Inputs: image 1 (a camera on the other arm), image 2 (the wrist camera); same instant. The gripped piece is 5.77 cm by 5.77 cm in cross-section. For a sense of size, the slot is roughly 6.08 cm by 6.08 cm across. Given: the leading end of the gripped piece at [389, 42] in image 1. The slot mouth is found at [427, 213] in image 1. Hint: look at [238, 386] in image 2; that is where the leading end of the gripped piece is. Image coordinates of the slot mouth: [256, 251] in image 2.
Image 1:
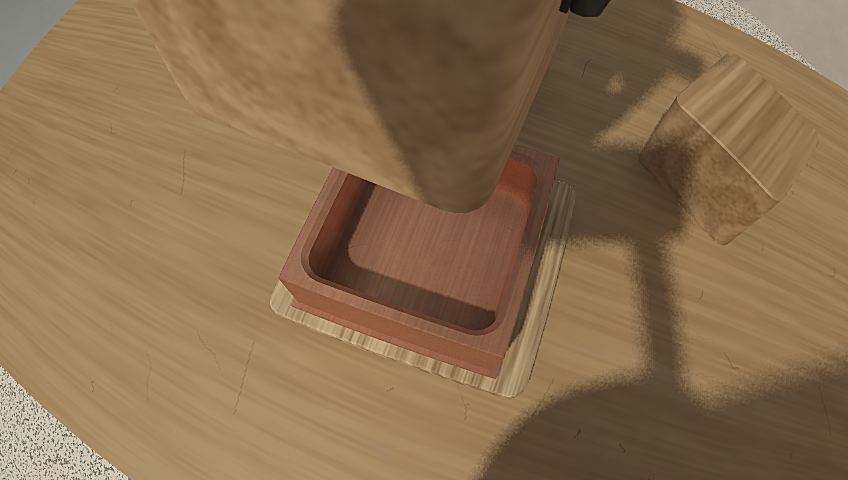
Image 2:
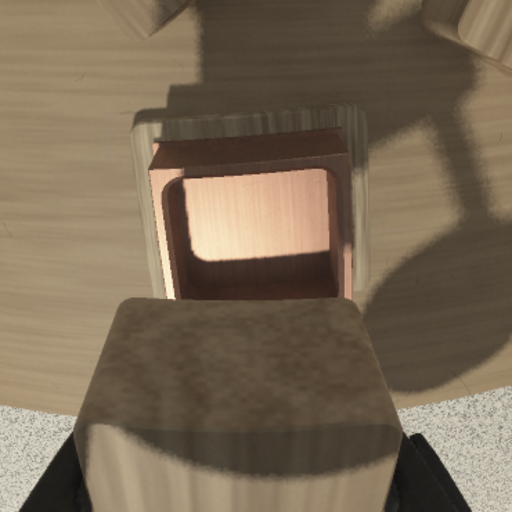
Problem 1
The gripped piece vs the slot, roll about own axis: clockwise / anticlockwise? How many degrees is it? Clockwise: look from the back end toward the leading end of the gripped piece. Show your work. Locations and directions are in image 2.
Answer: Across its leading end, its midline runs from [128, 381] to [347, 381]
Matched to the slot, that would run from [129, 387] to [348, 375]
So it's rolled about 5° clockwise
=> 5° clockwise
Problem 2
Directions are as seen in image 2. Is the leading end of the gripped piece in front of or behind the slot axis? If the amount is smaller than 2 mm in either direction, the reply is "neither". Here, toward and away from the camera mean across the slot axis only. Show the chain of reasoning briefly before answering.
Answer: Image 2: leading end at [238, 386], slot at [256, 251]
Image 1: leading end at [389, 42], slot at [427, 213]
Let g be the gap along the axis, d the offset away from image 2's camera, and s the offset to the right in image 2
s ≈ -6.8 mm
In image 2 it looks 36.7 mm out along the axis: 0.47 g + 0.88 d + 0.03 s = 36.7
In image 1 it looks 32.0 mm out along the axis: 0.45 g - 0.83 d - 0.33 s = 32.0
Solving: g = 72.3 mm, d = 3.3 mm
=> behind
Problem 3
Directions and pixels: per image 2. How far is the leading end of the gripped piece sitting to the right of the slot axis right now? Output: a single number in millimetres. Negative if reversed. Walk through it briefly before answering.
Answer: Leading end at [238, 386], slot at [256, 251]
Gap along the axis ≈ 71.7 mm
Pushed straight in, it lands at [238, 259]
Its miss has a component of 18.6 px to the left
Scale that way ≈ 2.73 px/mm
Offset = 18.6 / 2.73 = 6.8 mm
=> -6.8
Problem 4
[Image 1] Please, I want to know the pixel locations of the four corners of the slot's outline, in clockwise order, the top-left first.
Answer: [375, 115], [542, 165], [492, 335], [299, 268]
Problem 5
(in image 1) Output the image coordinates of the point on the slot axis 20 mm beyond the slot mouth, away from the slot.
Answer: [427, 180]
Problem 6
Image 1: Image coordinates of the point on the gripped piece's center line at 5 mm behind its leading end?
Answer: [387, 22]
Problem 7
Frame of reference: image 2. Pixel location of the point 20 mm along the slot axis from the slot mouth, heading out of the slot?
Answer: [258, 278]
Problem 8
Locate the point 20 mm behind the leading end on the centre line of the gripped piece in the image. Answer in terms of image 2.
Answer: [238, 439]
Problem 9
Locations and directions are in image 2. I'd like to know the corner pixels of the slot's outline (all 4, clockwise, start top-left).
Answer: [164, 182], [335, 168], [339, 308], [183, 320]
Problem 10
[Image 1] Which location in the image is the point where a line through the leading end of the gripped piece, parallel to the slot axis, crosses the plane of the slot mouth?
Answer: [403, 214]
